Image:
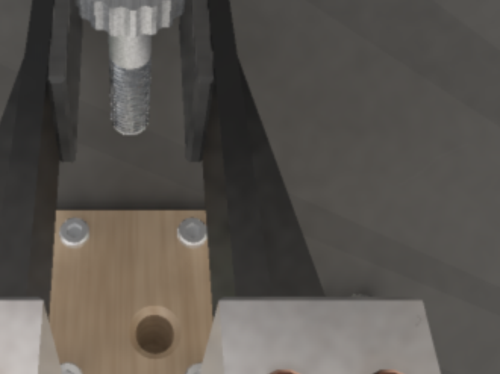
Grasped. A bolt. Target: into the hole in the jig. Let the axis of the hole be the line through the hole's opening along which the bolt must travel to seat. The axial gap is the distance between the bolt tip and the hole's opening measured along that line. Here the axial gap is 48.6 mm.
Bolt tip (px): [130, 119]
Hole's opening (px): [155, 331]
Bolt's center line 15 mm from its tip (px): [130, 60]
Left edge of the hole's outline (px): [135, 330]
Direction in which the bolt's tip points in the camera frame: [0.00, 0.62, 0.79]
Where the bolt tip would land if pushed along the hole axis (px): [130, 248]
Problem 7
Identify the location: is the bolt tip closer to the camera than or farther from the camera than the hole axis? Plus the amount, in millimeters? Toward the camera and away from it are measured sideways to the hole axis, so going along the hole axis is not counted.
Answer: 17 mm farther
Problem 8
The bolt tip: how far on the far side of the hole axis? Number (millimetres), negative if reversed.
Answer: 17
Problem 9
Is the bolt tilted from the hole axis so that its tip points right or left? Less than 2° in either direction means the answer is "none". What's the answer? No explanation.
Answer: none
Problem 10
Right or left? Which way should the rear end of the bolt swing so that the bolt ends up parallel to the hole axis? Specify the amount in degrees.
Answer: 0°
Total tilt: 0°
